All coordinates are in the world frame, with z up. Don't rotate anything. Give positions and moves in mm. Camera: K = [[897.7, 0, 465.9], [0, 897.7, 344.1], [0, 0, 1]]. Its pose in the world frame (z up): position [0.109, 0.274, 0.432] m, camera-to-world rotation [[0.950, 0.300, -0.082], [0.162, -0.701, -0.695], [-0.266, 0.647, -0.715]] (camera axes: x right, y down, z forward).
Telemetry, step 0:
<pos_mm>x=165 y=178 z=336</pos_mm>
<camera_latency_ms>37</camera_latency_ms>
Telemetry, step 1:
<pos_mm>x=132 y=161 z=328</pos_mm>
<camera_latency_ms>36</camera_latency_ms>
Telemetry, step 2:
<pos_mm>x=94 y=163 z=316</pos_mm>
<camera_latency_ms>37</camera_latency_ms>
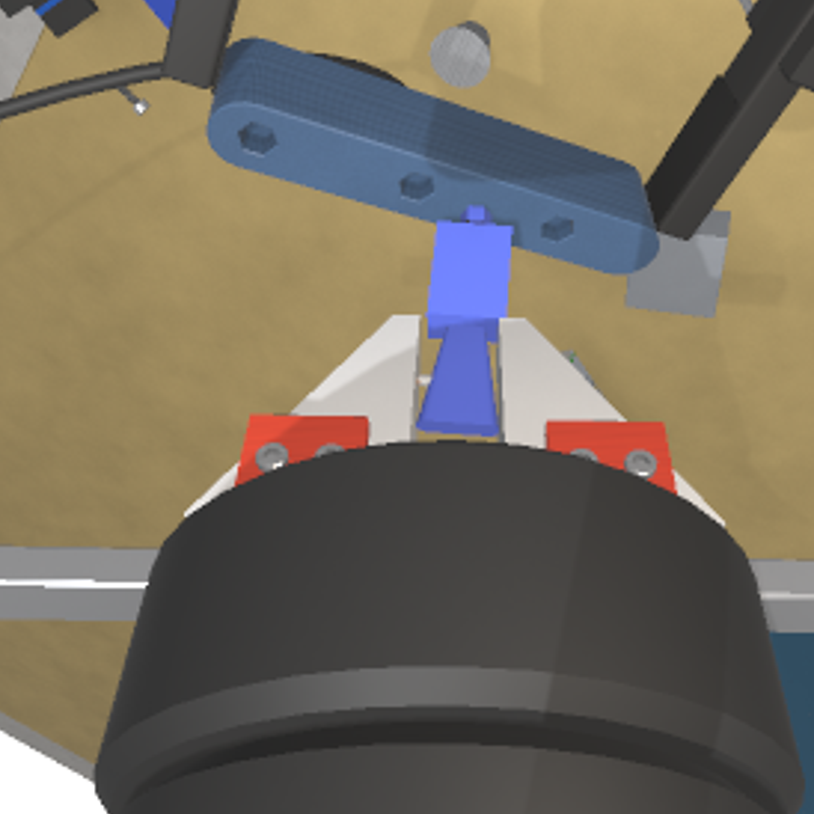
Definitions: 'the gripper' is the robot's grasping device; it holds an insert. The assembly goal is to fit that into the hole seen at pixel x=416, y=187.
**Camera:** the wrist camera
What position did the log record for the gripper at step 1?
x=132 y=161 z=328
